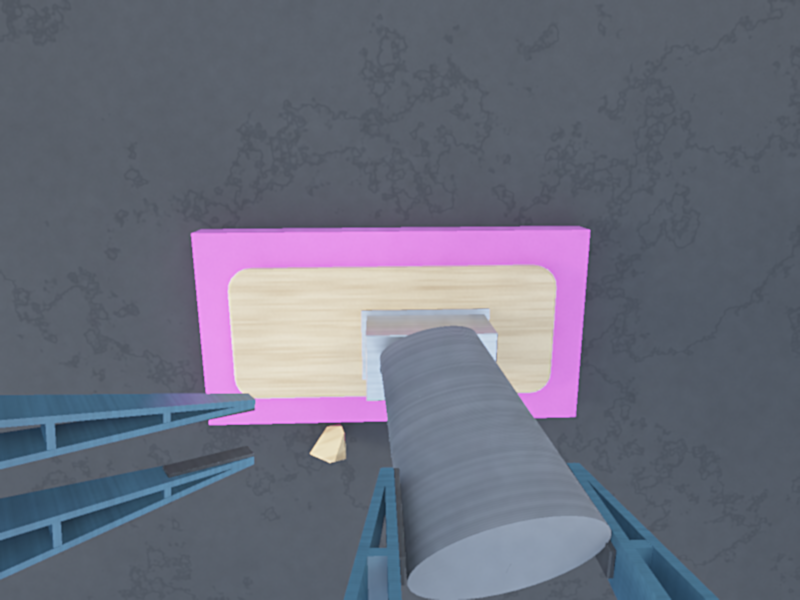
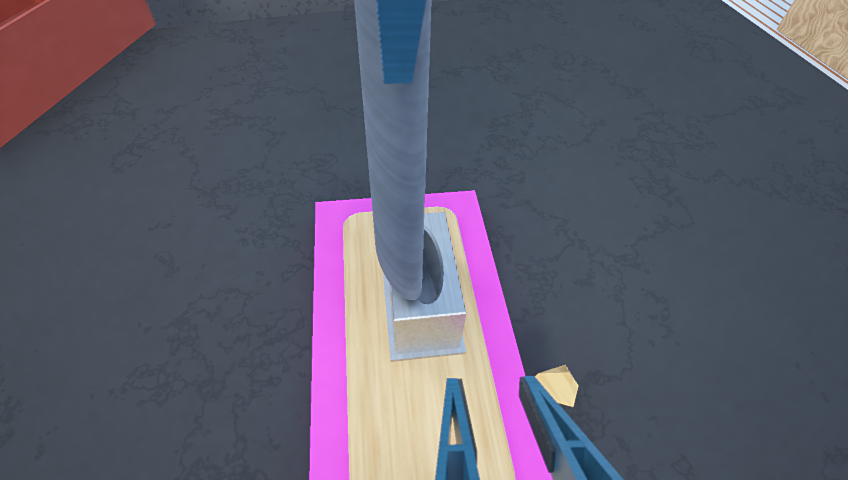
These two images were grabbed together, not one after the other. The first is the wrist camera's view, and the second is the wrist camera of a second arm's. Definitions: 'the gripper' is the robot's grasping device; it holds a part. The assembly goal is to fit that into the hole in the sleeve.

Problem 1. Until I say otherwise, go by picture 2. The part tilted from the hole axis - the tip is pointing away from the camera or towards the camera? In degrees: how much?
towards, 2°
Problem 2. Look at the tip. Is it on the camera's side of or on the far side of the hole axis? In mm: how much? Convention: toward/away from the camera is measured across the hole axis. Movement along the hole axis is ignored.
camera's side, 2.6 mm
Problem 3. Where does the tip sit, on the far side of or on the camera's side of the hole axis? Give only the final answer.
camera's side
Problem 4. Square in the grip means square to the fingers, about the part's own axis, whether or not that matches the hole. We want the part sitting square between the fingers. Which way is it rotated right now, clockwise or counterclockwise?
Right now it's rotated counterclockwise, by 14°.
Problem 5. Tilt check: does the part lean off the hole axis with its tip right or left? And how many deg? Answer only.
0°
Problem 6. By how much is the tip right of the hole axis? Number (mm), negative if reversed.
-8.7
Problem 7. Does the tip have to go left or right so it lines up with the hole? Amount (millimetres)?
right, 8.7 mm
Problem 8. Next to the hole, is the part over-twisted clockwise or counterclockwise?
counterclockwise
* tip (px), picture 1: (428, 347)
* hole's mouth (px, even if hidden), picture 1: (431, 368)
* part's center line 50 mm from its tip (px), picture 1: (452, 409)
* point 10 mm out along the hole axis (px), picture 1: (434, 378)
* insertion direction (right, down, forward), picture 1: [-0.04, -0.24, 0.97]
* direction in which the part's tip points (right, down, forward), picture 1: [-0.08, -0.25, 0.97]
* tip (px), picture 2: (397, 261)
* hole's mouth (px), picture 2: (421, 260)
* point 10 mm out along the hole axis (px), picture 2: (422, 243)
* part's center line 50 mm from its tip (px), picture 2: (394, 149)
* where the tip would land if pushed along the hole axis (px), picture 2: (397, 266)
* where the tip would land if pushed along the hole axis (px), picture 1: (427, 344)
